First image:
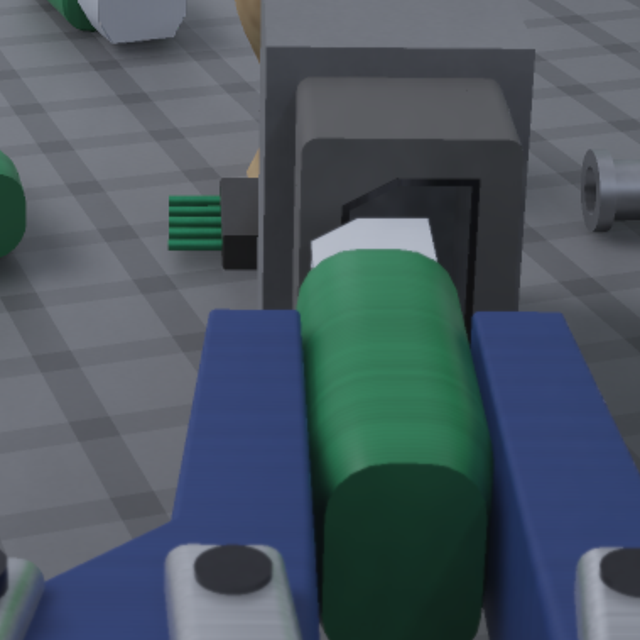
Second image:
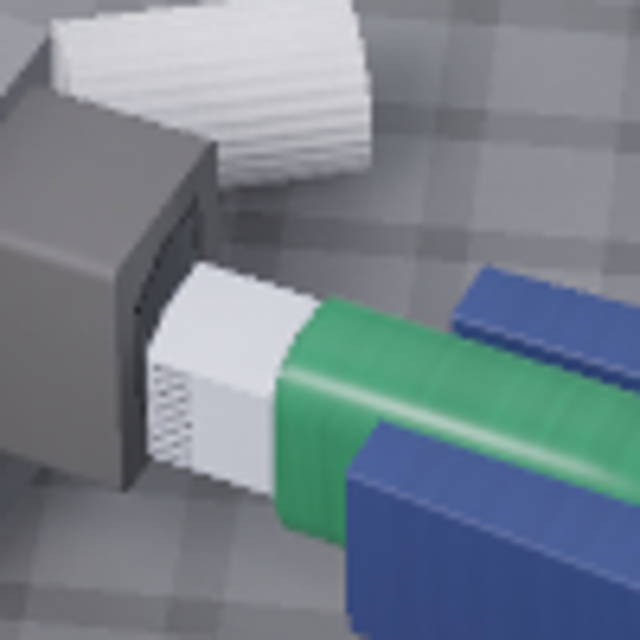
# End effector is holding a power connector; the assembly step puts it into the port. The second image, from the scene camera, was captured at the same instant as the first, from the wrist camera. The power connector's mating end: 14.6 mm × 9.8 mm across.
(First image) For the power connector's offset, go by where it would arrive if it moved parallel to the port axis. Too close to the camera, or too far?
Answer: Too far.
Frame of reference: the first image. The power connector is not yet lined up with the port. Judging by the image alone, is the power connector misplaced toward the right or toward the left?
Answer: Toward the left
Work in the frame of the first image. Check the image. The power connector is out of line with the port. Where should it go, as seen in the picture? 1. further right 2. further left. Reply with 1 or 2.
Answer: 1
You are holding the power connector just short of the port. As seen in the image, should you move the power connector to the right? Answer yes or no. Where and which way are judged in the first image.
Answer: Yes
